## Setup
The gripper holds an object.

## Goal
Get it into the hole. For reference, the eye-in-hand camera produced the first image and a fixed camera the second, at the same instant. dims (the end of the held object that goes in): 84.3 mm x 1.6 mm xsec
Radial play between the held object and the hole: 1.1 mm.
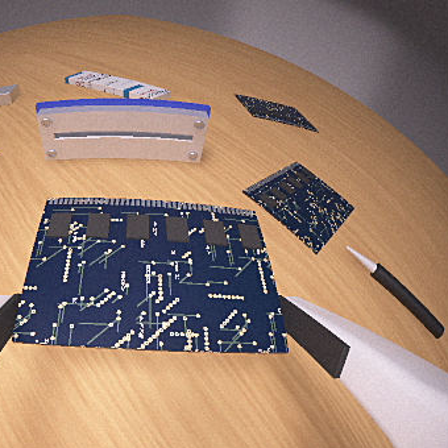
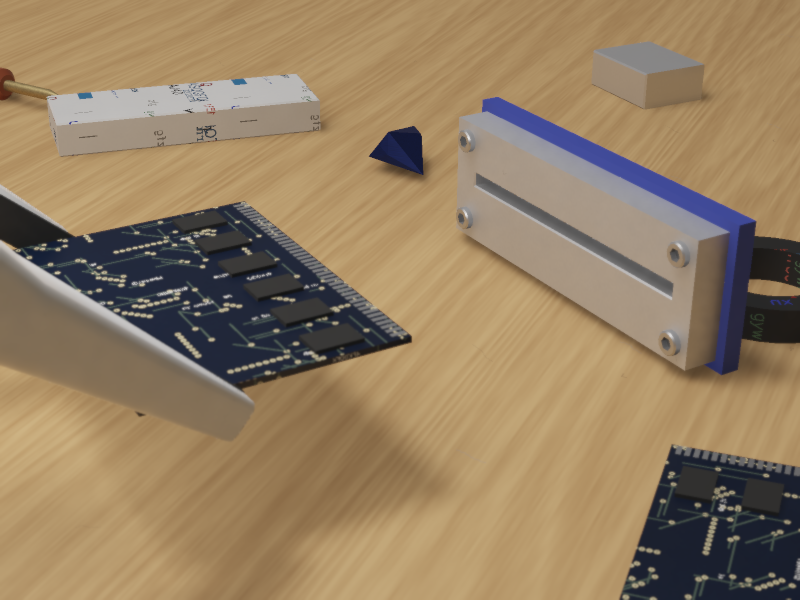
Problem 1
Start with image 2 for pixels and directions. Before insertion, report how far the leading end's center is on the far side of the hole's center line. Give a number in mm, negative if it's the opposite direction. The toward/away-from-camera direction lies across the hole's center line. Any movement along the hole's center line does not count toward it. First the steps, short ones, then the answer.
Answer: Image 2: leading end at [320, 264], hole at [564, 230]
Image 1: leading end at [153, 201], hole at [123, 134]
Let g be the gap along the axis, d the offset away from image 2's camera, and s the offset downward in image 2
s ≈ -6.2 mm
In image 2 it looks 56.3 mm out along the axis: 0.82 g + 0.57 d + 0.01 s = 56.3
In image 1 it looks 12.4 mm across the axis (right is positive): -0.88 d + 0.48 s = 12.4
Solving: g = 80.9 mm, d = -17.5 mm
Final answer: -17.5

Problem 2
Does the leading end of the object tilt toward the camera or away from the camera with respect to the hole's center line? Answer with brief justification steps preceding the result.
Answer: Leading end at [320, 264]
30 mm back along its center line: [200, 293]
If it were straight, that would be at [201, 293]
The difference has a component of 1.4 px away from the camera
At about 1.6 px/mm, that's 1.4 / 1.6 = 0.9 mm
Its back end leans asin(0.9 / 30) = 2° that way, so its leading end points toward the camera
Final answer: toward
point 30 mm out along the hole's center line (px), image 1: [123, 159]
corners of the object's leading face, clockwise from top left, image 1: [52, 197], [250, 210], [249, 212], [52, 200]
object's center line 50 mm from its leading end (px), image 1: [156, 316]
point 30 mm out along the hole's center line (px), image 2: [472, 253]
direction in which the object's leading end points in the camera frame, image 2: [0.87, -0.22, 0.45]
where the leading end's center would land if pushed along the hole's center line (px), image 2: [597, 198]
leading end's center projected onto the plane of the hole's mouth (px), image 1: [145, 115]

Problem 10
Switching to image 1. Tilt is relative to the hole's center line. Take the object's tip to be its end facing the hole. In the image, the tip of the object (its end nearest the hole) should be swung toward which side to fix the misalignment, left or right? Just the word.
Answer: left

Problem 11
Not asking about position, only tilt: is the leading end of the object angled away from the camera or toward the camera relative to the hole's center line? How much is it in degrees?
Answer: 0 deg
